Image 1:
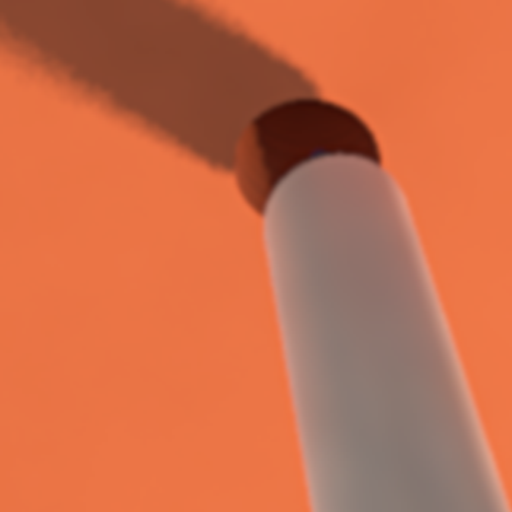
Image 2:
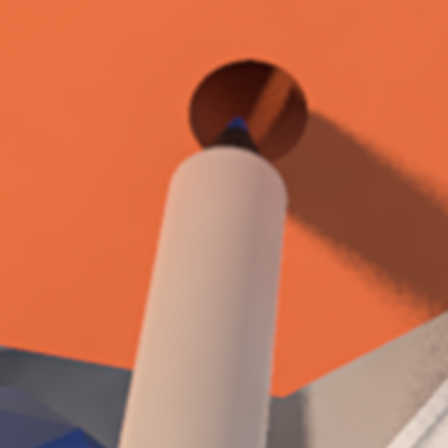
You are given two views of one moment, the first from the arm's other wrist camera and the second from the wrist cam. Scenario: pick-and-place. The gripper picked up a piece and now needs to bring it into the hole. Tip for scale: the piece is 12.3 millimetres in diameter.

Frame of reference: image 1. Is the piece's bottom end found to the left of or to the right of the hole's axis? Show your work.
Leading end at x=319, y=157, hole at x=307, y=164
Gap along the axis ≈ 0.2 mm
Pushed straight in, it lands at x=319, y=155
Its miss has a component of 11.7 px to the right
Scale that way ≈ 10.96 px/mm
Offset = 11.7 / 10.96 = 1.1 mm
So: right

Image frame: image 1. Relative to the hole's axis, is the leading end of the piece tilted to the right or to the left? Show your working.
Leading end at x=319, y=157
50 mm back along its center line: x=386, y=421
If it were straight, that would be at x=314, y=492
The difference has a component of 70.2 px to the right
At about 14.31 px/mm, that's 70.2 / 14.31 = 4.9 mm
Its rear end leans asin(4.9 / 50) = 6° that way, so its leading end points to the left
So: left

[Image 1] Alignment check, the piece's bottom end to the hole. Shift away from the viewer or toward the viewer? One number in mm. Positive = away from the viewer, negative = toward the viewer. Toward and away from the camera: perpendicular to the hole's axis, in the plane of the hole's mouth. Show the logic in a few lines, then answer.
Image 1: leading end at x=319, y=157, hole at x=307, y=164
Image 2: leading end at x=238, y=121, hole at x=248, y=114
Let g be the gap along the axis, d the offset away from image 1's camera, and s the offset to the right in image 1
s ≈ 1.1 mm
In image 1 it looks -0.7 mm out along the axis: 0.47 g + 0.88 d = -0.7
In image 2 it looks 0.8 mm out along the axis: 0.44 g - 0.89 d - 0.14 s = 0.8
Solving: g = 0.3 mm, d = -0.9 mm
So: 0.9

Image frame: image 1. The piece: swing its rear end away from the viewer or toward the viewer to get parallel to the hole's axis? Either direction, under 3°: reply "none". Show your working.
Leading end at x=319, y=157
50 mm back along its center line: x=386, y=421
If it were straight, that would be at x=314, y=492
The difference has a component of 64.8 px toward the viewer
At about 12.22 px/mm, that's 64.8 / 12.22 = 5.3 mm
Its rear end leans asin(5.3 / 50) = 6° that way, so its leading end points away from the viewer
So: away
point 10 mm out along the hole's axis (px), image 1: x=306, y=219
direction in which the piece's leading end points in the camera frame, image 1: [-0.19, -0.21, 0.96]
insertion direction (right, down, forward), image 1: [-0.09, -0.31, 0.95]
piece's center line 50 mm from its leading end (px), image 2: x=196, y=419
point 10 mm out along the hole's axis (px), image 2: x=251, y=154
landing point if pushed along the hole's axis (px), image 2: x=238, y=120

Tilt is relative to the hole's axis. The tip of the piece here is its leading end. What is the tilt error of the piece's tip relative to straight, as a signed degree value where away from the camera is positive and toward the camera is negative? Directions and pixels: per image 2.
-5°

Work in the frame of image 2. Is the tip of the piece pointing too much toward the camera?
Yes

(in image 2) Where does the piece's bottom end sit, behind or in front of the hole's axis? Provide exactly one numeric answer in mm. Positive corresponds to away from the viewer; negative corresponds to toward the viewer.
0.8

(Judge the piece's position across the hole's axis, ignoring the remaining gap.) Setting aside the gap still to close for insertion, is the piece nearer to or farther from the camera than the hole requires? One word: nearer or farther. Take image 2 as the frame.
farther
